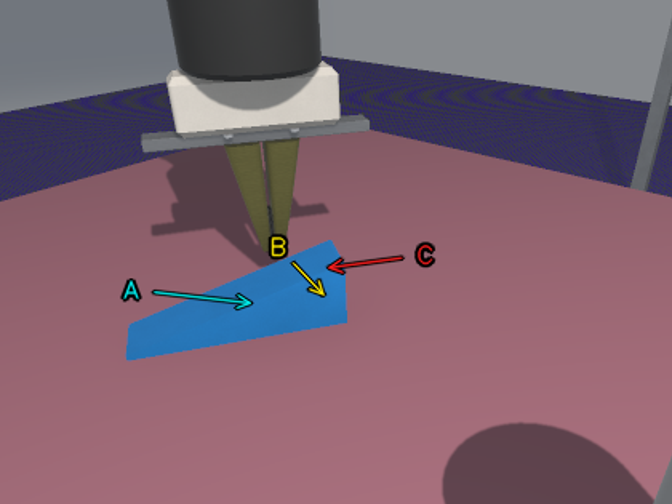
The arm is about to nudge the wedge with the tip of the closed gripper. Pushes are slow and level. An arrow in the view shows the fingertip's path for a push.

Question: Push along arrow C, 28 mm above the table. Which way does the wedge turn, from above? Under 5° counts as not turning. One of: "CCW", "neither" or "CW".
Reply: neither

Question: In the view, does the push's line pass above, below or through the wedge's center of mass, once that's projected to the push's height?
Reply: Through it

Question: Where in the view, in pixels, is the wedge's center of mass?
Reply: [266, 301]

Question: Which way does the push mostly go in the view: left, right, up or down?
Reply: left

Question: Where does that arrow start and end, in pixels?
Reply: From [401, 258] to [329, 267]
